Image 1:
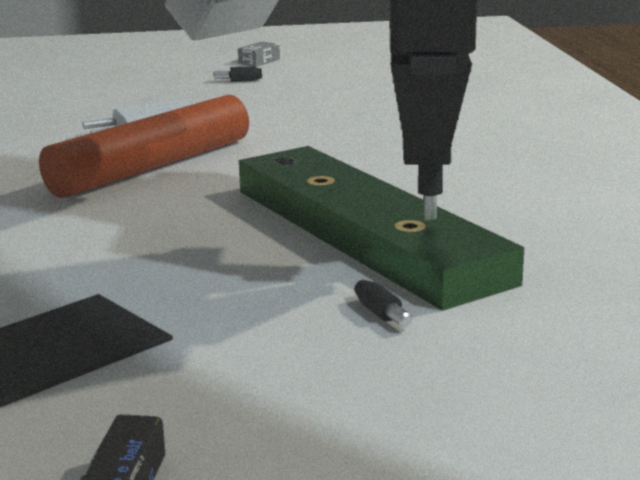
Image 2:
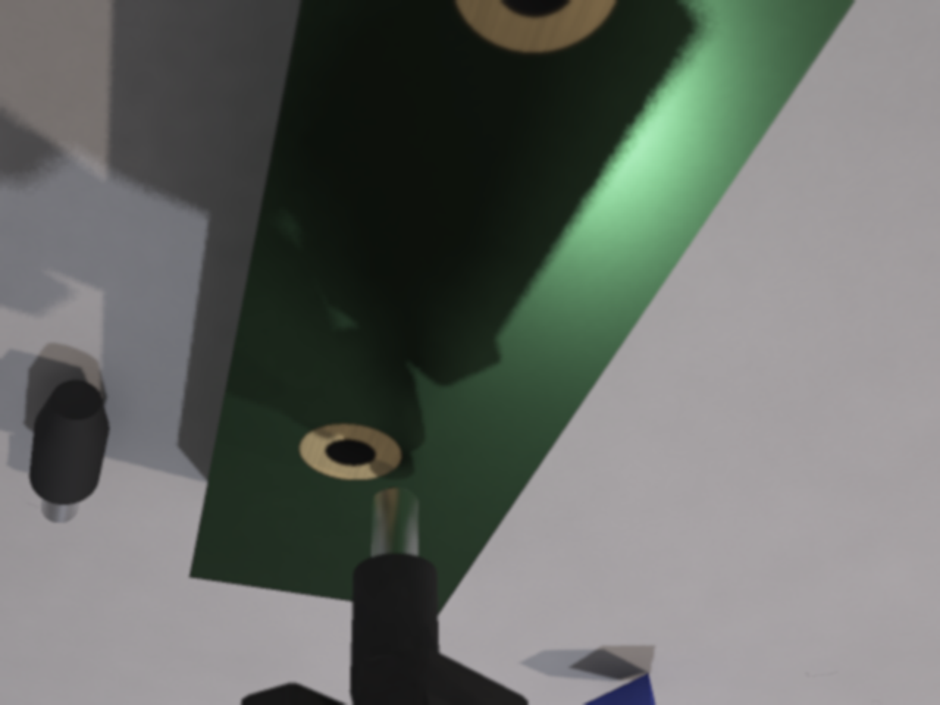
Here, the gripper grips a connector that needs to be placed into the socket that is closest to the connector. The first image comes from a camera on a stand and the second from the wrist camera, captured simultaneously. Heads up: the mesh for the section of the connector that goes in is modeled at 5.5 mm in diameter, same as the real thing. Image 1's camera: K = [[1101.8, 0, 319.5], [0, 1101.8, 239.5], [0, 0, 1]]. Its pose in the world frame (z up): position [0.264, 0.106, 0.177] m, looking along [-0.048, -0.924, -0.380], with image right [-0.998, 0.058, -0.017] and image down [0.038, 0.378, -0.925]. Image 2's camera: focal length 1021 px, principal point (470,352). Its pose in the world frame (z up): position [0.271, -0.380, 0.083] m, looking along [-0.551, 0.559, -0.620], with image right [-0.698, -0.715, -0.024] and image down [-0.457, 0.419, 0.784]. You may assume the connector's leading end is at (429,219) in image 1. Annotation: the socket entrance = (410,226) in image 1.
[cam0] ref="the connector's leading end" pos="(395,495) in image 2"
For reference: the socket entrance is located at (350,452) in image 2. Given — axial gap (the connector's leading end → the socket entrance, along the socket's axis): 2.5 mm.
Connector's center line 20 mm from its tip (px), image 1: (430,170)
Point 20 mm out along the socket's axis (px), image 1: (410,178)
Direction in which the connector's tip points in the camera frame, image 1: [0.02, 0.96, 0.29]
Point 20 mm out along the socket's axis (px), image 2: (332,608)
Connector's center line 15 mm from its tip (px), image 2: (395,606)
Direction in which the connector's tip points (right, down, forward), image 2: [-0.05, -0.74, 0.67]
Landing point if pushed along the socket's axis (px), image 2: (396,478)
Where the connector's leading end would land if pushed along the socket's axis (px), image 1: (429,225)
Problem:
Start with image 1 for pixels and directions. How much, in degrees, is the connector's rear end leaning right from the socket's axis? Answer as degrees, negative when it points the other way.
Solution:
-1
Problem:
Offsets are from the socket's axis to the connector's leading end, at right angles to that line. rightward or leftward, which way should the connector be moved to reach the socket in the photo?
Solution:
leftward
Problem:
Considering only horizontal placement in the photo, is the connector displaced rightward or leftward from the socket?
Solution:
It's displaced rightward.
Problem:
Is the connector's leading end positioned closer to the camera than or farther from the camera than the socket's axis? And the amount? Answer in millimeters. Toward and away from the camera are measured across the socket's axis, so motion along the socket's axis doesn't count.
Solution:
Farther, 0.9 mm
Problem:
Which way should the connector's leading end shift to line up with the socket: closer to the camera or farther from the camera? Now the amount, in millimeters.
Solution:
Closer, 0.9 mm
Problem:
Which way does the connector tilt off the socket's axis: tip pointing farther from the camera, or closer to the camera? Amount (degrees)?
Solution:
Closer, 6 degrees
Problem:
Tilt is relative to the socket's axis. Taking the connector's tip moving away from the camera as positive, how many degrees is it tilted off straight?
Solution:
-6°
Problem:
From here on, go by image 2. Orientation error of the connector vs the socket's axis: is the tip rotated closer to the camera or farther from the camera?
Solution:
Farther
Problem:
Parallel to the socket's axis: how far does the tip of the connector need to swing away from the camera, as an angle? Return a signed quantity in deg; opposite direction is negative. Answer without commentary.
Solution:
-4
